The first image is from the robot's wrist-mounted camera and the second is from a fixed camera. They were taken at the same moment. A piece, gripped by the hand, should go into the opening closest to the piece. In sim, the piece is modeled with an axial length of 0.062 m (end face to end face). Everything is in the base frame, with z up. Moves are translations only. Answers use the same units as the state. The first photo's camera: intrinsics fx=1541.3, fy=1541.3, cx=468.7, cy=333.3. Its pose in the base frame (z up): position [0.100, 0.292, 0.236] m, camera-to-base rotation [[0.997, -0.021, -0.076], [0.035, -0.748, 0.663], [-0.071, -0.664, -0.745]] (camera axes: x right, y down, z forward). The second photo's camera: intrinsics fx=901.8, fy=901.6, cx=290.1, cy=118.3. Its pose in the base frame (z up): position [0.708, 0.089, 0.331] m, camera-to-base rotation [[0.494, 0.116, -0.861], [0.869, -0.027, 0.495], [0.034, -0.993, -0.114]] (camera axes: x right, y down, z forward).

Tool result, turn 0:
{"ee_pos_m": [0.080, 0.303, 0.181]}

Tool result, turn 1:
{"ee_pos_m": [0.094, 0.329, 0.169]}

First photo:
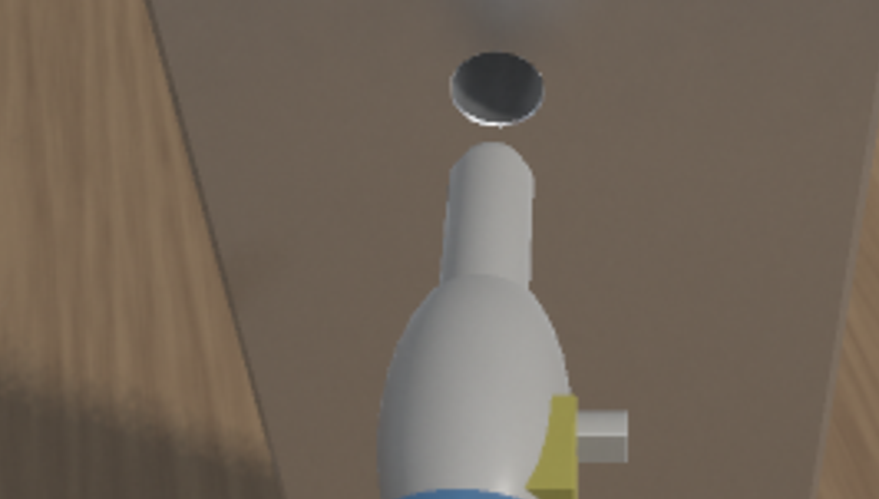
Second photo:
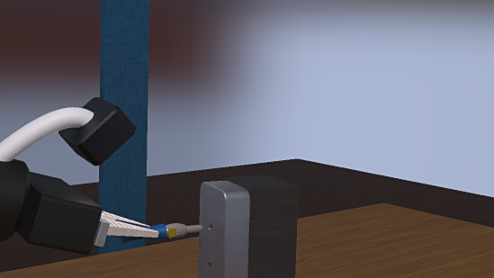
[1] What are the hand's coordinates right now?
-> [0.094, 0.329, 0.169]

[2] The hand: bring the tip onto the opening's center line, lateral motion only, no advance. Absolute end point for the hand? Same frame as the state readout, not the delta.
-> [0.094, 0.329, 0.169]

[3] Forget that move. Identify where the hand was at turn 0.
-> [0.080, 0.303, 0.181]
